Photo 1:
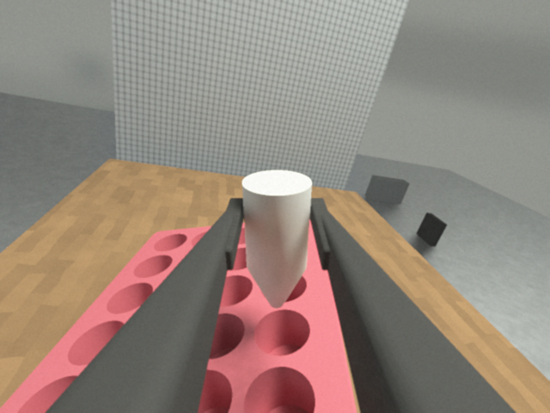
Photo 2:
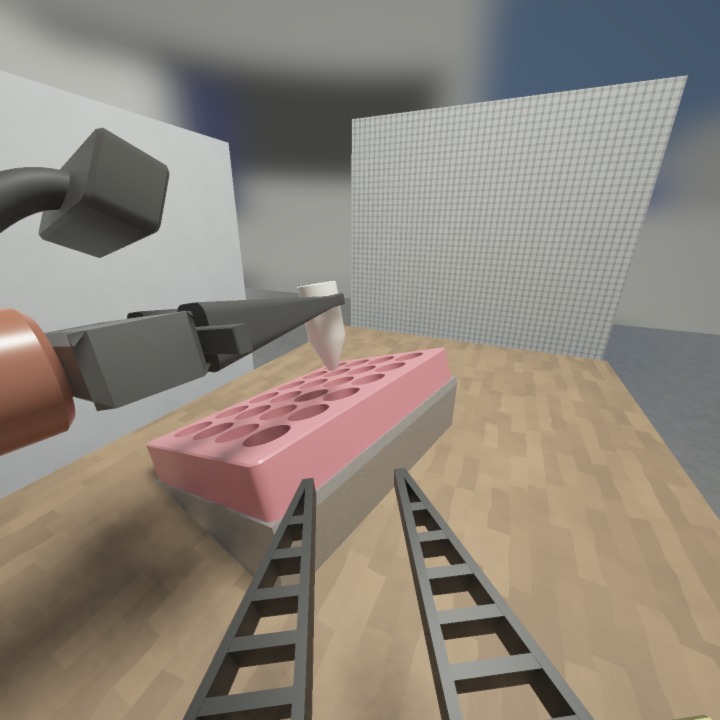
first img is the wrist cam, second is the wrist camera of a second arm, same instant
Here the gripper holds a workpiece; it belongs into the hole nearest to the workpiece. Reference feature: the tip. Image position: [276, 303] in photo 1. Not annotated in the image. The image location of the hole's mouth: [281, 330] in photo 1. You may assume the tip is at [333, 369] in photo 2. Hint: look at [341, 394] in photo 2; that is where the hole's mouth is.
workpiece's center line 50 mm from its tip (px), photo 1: [276, 214]
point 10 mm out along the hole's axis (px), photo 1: [279, 316]
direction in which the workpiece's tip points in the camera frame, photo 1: [0.00, 0.90, 0.44]
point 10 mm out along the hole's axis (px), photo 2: [337, 382]
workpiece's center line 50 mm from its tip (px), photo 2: [320, 304]
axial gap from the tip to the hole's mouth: 21 mm
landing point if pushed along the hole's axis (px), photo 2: [340, 394]
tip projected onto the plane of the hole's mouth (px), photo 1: [281, 332]
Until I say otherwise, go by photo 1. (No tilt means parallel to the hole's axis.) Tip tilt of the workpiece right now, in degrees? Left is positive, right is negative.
+8°
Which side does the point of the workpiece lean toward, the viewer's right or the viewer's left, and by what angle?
The viewer's left, 8°
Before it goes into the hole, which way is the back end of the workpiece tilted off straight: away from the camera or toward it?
The back end is tilted 3° toward the camera.
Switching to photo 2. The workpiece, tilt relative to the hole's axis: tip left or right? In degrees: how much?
left, 5°
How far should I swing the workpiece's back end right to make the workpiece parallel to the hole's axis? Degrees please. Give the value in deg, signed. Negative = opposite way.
-5
